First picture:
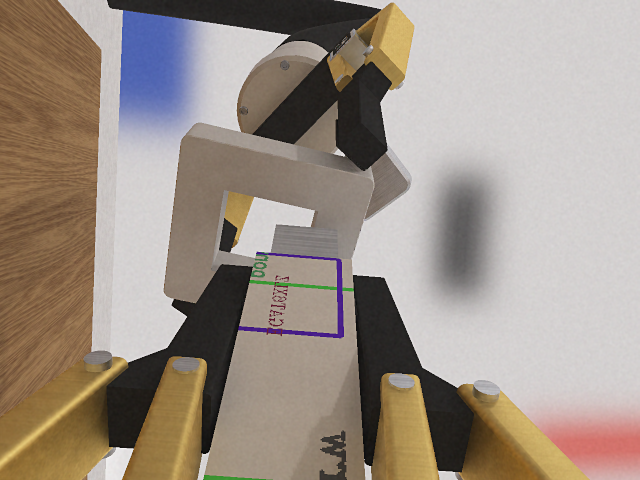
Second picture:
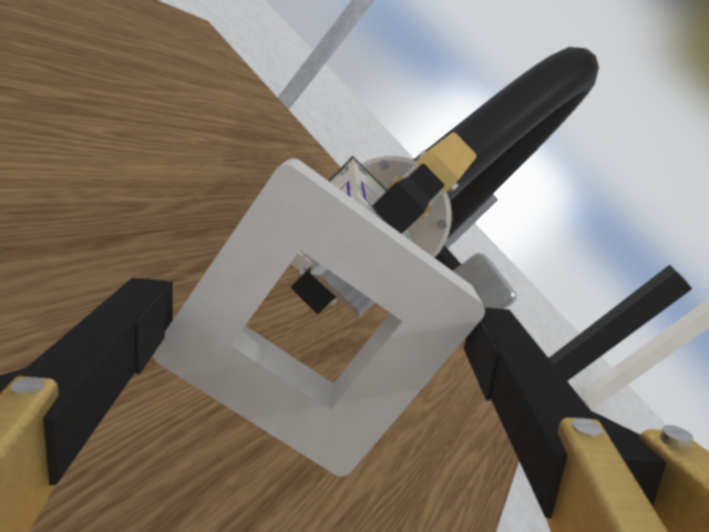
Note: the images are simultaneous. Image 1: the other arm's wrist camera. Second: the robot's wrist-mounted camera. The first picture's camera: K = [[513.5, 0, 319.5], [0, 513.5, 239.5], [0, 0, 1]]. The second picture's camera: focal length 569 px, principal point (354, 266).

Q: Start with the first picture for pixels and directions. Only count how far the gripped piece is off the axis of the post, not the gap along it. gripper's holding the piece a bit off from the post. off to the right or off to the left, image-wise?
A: to the left
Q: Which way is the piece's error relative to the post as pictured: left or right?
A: Left
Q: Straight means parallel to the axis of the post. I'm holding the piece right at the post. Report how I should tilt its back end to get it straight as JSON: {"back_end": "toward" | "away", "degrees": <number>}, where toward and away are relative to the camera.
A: {"back_end": "toward", "degrees": 2.9}
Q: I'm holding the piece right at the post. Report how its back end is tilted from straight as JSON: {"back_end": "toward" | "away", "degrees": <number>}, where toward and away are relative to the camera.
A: {"back_end": "away", "degrees": 2.9}
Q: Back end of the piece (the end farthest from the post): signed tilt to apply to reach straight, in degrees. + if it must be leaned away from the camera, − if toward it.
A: -2.9°
